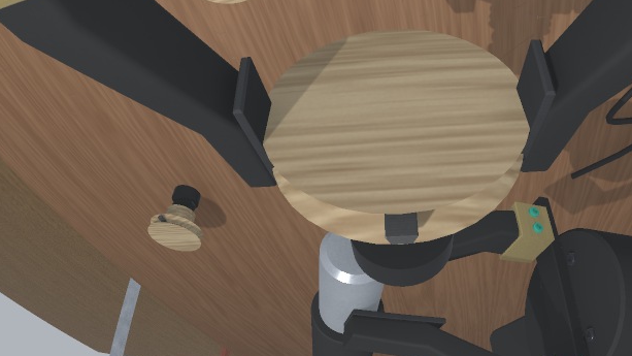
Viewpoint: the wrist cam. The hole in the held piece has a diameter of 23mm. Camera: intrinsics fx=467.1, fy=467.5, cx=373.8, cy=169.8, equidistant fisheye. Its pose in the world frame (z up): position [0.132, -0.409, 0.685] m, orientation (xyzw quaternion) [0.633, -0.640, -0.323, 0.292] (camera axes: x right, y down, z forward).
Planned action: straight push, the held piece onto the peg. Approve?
Not yet. Swing the held piece's rear end 10 degrees to the right and 2 degrees away from the viewer, pivoting on its leading end. Shift the held piece 12.9 mm to the left and 3.8 mm toward the viewer. Then slide it straight on.

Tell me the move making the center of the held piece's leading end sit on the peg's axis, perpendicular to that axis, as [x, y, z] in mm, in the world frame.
[1.8, 13.2, 1.8]

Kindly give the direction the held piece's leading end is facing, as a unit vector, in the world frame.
[-1.00, -0.05, 0.04]

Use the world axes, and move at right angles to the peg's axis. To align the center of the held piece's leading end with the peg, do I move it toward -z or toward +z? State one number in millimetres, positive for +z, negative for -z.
1.8

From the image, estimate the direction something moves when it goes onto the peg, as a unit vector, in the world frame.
[-0.99, 0.13, 0.05]

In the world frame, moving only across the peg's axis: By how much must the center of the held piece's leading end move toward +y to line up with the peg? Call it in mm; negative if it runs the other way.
13.2

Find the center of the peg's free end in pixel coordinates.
[355, 248]

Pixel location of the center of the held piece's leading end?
[402, 242]

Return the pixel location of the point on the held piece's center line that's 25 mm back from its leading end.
[399, 189]

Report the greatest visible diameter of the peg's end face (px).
59 px

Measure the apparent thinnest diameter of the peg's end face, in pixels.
50 px

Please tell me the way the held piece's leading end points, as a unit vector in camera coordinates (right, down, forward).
[0.08, 0.65, 0.76]

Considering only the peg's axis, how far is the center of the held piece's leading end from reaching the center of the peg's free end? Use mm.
2.7 mm

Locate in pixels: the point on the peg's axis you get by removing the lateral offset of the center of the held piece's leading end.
[356, 244]

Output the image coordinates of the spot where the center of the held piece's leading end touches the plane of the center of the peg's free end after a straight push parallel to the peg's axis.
[400, 247]
